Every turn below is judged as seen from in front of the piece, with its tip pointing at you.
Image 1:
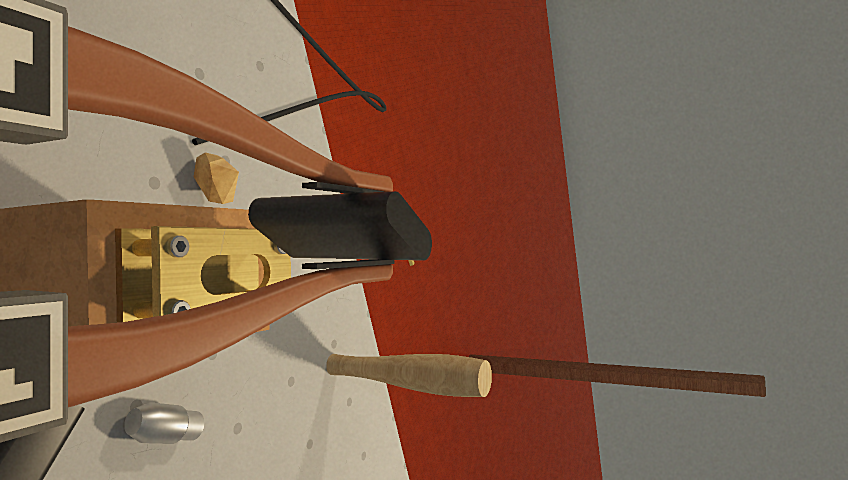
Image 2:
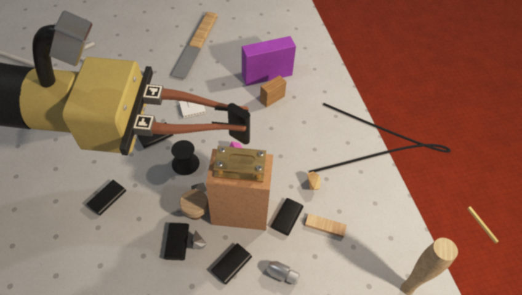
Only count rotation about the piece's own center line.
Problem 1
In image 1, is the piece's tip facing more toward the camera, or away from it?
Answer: Away

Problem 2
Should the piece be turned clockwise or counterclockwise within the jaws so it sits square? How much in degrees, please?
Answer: Clockwise, 30.2 degrees

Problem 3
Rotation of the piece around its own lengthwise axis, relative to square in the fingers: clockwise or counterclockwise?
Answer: Counterclockwise
